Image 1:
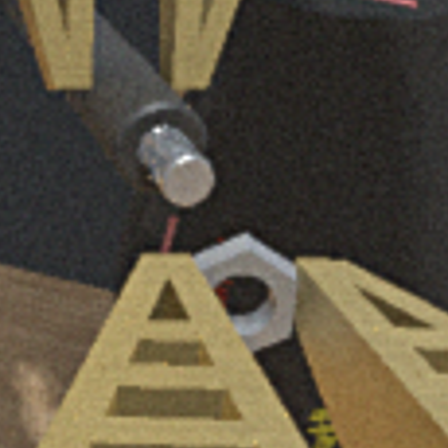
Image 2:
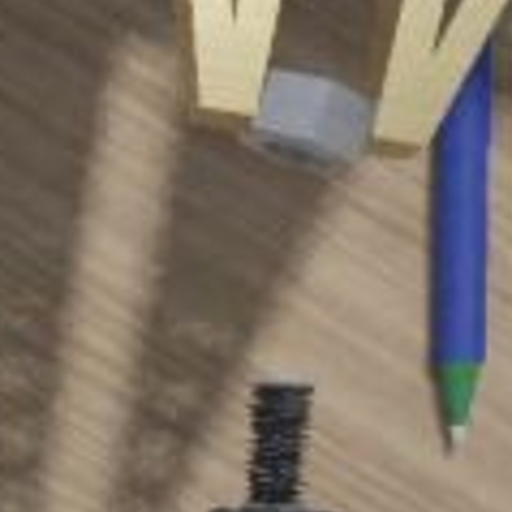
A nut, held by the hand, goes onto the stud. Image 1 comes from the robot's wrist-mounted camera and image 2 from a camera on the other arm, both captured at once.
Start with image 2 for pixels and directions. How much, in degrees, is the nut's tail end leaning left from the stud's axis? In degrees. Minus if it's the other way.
-17
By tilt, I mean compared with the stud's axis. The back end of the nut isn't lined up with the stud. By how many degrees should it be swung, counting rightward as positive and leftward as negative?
-17°
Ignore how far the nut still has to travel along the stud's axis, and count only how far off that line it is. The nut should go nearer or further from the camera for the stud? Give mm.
Nearer, 3.6 mm.
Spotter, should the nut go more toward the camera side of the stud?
Yes
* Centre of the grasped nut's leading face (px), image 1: (238, 286)
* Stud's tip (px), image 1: (188, 182)
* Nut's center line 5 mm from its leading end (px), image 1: (241, 304)
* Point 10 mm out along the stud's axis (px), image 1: (216, 216)
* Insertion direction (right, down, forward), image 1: [-0.10, -0.45, 0.89]
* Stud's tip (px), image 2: (282, 382)
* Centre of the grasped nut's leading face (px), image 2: (294, 154)
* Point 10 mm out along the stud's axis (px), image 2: (291, 262)
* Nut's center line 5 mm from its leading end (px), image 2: (316, 95)
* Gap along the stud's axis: 19.5 mm
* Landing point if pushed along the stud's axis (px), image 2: (276, 386)
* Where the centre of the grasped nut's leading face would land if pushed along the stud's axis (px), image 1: (181, 212)
